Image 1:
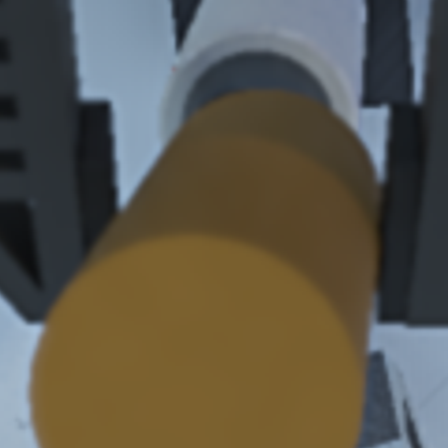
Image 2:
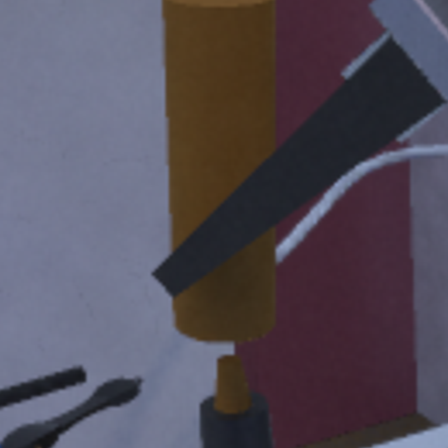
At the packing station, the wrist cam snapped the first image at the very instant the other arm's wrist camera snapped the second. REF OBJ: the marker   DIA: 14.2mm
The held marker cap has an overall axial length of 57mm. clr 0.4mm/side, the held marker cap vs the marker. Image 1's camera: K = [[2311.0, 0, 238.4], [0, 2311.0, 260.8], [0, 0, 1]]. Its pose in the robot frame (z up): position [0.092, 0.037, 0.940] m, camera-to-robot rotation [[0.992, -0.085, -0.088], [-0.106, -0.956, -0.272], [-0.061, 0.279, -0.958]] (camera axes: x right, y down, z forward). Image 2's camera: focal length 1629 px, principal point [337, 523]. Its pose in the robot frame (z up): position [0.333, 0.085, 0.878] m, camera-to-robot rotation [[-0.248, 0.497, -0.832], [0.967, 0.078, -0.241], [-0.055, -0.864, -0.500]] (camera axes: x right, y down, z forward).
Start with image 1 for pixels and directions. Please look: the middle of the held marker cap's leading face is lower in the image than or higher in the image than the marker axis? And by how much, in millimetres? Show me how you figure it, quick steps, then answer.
Leading end at [266, 203], marker at [242, 188]
Gap along the axis ≈ 8.2 mm
Pushed straight on, it lands at [271, 177]
Its miss has a component of 11.3 px up in the image
Scale that way ≈ 11.85 px/mm
Offset = 11.3 / 11.85 = 1.0 mm
So: 1.0 mm higher
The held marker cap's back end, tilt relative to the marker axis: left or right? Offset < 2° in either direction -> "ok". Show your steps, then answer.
Leading end at [266, 203]
50 mm back along its center line: [207, 365]
If it were straight, that would be at [223, 425]
The difference has a component of 15.9 px left
At about 17.37 px/mm, that's 15.9 / 17.37 = 0.9 mm
Its back end leans asin(0.9 / 50) = 1° that way, so its leading end points right
So: ok
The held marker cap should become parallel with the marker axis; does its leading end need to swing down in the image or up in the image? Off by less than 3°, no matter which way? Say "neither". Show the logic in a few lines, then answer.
Leading end at [266, 203]
50 mm back along its center line: [207, 365]
If it were straight, that would be at [223, 425]
The difference has a component of 58.6 px up in the image
At about 16.43 px/mm, that's 58.6 / 16.43 = 3.6 mm
Its back end leans asin(3.6 / 50) = 4° that way, so its leading end points down in the image
So: Up
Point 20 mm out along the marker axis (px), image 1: [226, 256]
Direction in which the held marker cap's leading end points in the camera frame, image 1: [0.08, -0.21, 0.97]
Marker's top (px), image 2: [229, 359]
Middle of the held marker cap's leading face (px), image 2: [224, 323]
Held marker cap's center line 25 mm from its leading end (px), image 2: [222, 188]
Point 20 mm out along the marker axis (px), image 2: [219, 255]
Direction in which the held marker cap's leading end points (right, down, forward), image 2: [-0.02, 0.86, 0.51]
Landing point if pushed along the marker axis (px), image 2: [228, 365]
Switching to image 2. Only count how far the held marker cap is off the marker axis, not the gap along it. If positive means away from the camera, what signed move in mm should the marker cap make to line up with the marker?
+2.5 mm
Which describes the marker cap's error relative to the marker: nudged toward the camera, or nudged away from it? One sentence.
It's nudged toward the camera.
